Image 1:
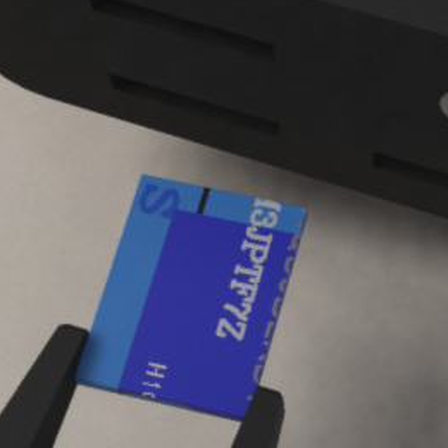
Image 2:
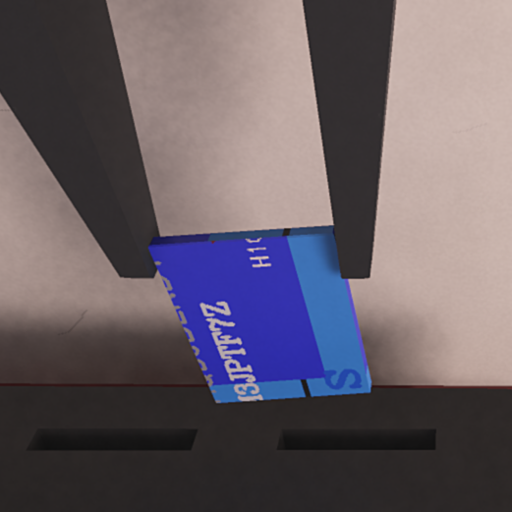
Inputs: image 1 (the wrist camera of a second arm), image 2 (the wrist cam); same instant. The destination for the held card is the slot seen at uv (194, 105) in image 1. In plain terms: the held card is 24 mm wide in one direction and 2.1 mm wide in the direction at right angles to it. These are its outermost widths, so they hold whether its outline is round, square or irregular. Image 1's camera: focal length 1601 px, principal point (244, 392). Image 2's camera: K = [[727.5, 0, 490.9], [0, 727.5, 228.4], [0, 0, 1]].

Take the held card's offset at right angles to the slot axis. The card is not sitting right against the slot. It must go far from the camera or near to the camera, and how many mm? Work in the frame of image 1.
Far from the camera, by 2.3 mm.

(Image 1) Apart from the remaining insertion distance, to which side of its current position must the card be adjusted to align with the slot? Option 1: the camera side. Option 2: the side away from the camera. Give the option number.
2

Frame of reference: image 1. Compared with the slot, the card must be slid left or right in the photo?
Left

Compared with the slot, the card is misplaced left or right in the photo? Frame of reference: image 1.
Right

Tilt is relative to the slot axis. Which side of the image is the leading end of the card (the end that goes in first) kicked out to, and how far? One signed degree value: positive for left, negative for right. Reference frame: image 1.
5°

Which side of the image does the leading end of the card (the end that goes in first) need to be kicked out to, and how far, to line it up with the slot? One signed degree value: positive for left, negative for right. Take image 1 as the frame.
-5°
